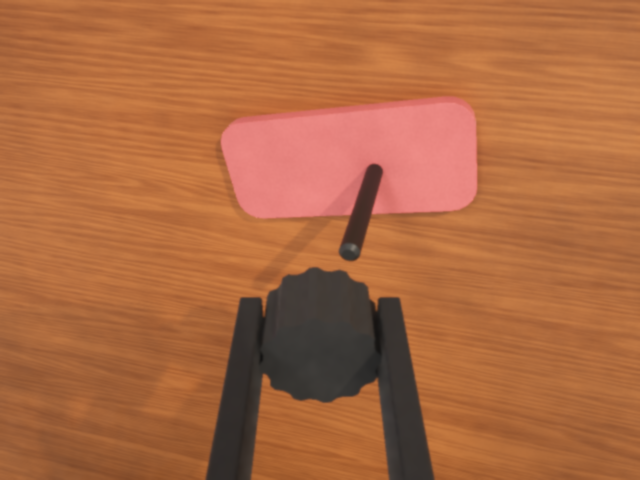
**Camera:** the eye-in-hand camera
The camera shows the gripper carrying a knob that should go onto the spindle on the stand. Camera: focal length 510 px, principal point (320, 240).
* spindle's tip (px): (348, 255)
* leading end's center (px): (320, 310)
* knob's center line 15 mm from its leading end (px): (320, 355)
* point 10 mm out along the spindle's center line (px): (342, 276)
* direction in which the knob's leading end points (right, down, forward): [0.00, -0.58, 0.82]
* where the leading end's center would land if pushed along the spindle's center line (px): (338, 256)
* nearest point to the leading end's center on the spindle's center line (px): (332, 308)
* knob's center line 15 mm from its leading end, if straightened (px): (305, 353)

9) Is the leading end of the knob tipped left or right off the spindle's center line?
left

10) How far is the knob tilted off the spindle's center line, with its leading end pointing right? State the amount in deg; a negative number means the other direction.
-13

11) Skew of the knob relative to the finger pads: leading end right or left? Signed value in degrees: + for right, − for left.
0

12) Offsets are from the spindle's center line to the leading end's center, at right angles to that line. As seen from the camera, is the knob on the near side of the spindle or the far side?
far

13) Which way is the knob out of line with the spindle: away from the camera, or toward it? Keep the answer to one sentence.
It is out of line away from the camera.
